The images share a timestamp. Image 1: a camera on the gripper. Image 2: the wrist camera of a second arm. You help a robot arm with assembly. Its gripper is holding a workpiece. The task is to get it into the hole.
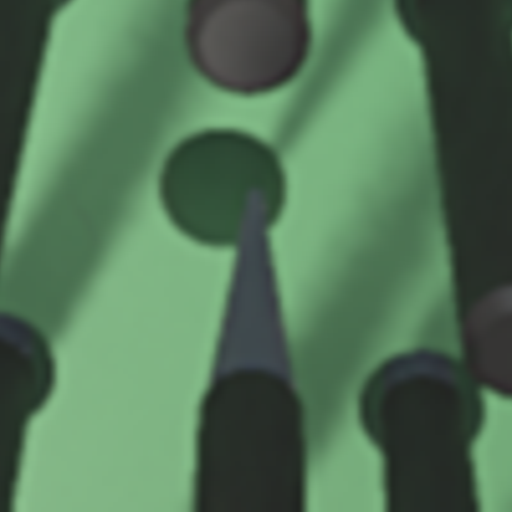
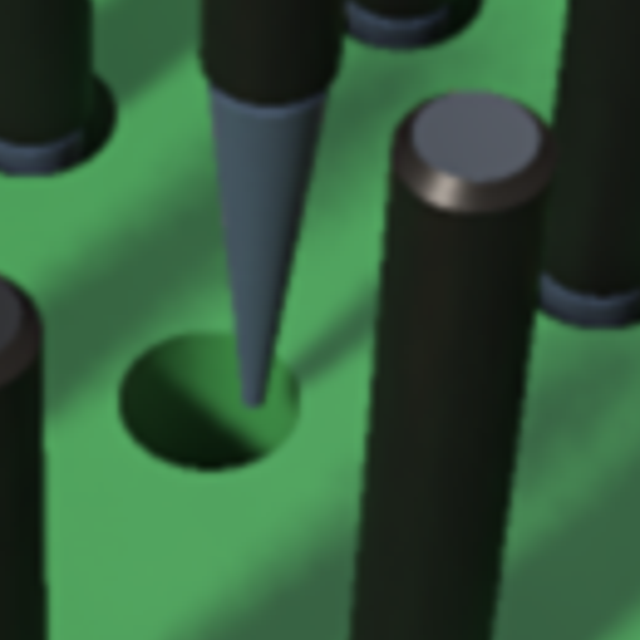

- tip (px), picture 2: (253, 399)
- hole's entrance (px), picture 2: (209, 400)
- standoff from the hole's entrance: 1.1 mm
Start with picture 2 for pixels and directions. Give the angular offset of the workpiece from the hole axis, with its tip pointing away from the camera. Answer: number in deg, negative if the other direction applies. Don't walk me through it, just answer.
0
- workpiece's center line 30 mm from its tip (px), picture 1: (250, 426)
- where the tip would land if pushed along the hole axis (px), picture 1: (255, 189)
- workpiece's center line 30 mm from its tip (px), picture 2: (270, 44)
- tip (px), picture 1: (255, 197)
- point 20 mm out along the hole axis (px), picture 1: (216, 329)
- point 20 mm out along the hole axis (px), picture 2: (216, 174)
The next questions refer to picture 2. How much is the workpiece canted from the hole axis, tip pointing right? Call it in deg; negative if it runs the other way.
0
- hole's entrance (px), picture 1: (223, 188)
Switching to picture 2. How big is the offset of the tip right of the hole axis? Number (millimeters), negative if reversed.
2.7
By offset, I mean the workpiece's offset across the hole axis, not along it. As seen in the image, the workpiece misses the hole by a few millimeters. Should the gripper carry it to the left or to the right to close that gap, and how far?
To the left, 2.7 mm
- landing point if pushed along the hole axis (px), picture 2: (253, 411)
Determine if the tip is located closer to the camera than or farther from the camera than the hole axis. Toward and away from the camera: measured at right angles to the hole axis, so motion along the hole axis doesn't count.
closer
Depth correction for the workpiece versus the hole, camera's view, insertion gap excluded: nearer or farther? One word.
farther
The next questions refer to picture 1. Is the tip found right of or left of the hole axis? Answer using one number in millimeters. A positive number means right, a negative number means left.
2.8
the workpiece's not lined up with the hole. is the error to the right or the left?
to the right
